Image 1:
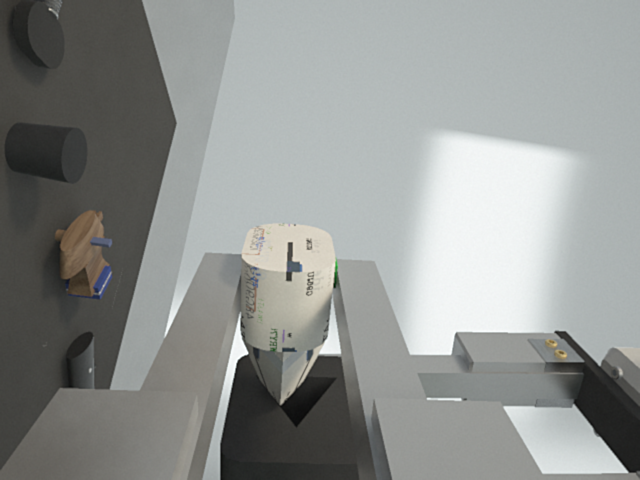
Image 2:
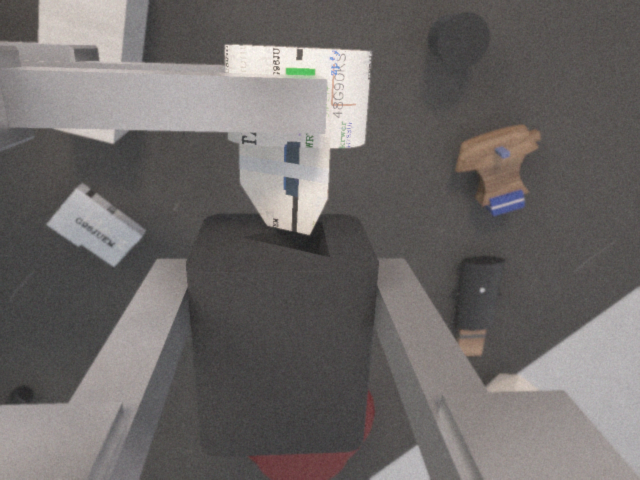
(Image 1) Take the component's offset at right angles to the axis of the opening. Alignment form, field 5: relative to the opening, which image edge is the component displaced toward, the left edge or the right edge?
Left edge
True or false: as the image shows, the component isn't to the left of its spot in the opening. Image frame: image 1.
False
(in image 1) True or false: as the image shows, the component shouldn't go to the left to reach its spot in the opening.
True
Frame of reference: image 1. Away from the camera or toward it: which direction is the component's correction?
Away from the camera.
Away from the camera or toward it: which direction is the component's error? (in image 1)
Toward the camera.
